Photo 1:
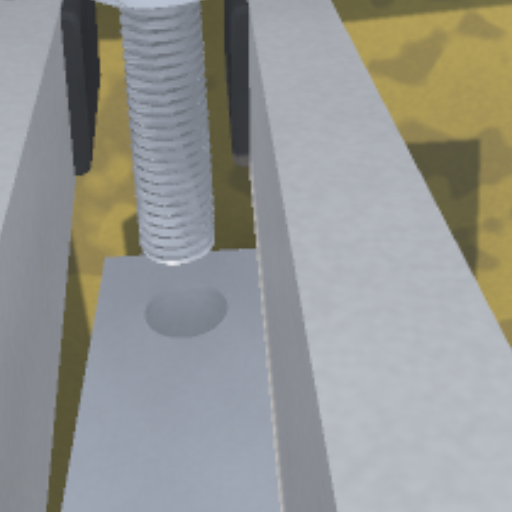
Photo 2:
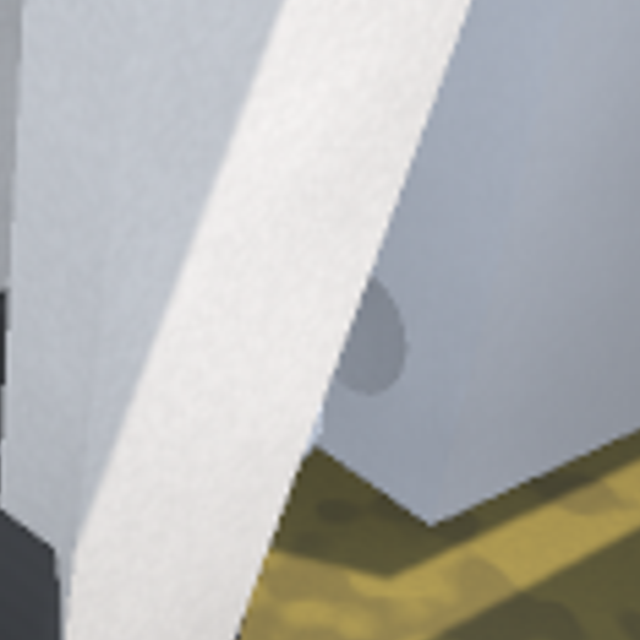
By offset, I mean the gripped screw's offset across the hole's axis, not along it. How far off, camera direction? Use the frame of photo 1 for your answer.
2.7 mm too far from the camera.
